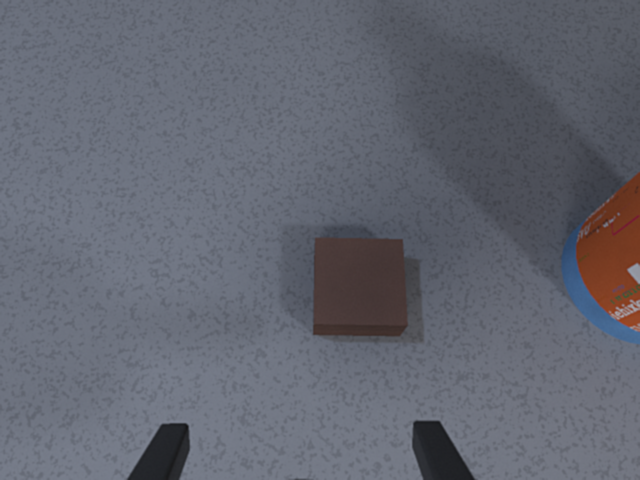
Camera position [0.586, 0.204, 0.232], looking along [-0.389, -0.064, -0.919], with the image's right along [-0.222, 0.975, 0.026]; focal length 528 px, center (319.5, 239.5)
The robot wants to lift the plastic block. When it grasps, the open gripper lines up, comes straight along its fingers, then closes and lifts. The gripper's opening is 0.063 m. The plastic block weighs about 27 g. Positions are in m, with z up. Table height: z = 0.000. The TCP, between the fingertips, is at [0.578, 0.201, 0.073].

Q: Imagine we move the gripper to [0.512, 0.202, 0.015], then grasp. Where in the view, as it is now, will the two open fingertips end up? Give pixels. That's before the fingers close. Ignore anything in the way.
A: [267, 283] and [412, 283]

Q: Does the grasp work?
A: Yes.

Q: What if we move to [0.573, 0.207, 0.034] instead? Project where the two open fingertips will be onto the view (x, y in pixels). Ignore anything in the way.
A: [232, 431] and [410, 429]

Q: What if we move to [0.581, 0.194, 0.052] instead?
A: [180, 443] and [379, 441]

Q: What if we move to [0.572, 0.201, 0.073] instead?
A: [196, 415] and [415, 413]

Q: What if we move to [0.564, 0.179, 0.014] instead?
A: [177, 394] and [335, 392]
